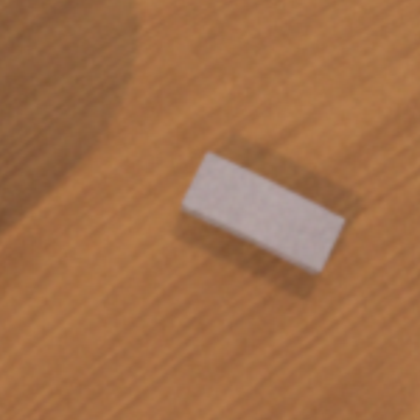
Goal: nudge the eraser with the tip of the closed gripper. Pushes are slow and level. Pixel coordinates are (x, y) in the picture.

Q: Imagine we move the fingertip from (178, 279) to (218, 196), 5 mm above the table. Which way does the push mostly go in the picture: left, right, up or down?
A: up

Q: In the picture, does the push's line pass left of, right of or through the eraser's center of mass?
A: Left of it

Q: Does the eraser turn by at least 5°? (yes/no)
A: yes
